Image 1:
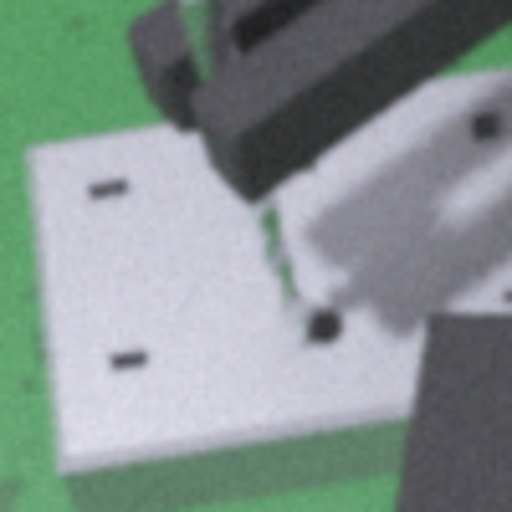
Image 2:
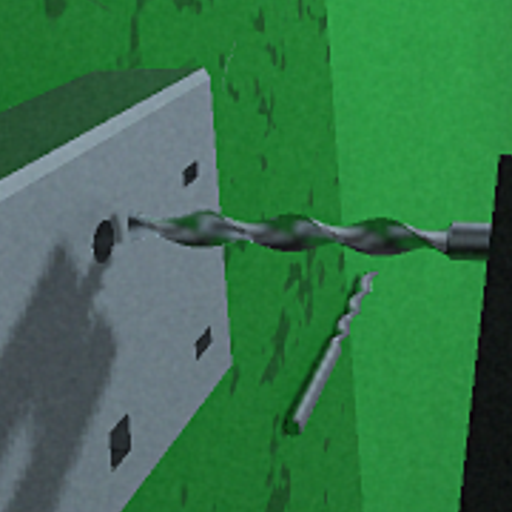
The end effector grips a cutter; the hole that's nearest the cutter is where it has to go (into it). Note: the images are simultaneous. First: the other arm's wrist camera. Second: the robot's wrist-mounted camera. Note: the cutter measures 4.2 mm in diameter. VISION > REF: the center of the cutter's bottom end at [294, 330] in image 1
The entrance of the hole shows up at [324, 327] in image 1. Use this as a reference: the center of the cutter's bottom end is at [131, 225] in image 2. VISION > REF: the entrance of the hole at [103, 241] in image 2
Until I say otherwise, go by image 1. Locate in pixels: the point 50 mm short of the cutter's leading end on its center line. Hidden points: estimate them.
[223, 81]

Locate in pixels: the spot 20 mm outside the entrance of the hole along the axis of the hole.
[309, 247]

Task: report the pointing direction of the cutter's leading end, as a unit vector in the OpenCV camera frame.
[0.08, 0.50, 0.86]

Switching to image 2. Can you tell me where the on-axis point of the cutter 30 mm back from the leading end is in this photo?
[389, 237]

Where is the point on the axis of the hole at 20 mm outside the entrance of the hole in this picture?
[275, 240]

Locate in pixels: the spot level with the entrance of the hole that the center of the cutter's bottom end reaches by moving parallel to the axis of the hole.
[118, 225]

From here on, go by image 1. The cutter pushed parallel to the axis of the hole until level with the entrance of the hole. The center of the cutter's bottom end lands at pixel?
[296, 336]

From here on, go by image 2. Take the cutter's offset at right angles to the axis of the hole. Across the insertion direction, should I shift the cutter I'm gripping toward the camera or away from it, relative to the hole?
I should shift it toward the camera.

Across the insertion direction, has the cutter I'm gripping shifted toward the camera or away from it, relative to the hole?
It has shifted away from the camera.

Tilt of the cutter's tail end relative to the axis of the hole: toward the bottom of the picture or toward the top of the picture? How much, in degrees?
down, 3 degrees

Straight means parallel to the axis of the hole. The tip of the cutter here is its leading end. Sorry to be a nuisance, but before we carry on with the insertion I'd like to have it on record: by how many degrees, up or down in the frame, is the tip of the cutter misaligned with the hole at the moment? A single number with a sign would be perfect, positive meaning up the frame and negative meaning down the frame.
+3°

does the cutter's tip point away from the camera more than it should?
no

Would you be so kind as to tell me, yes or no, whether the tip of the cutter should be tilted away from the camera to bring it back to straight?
Yes
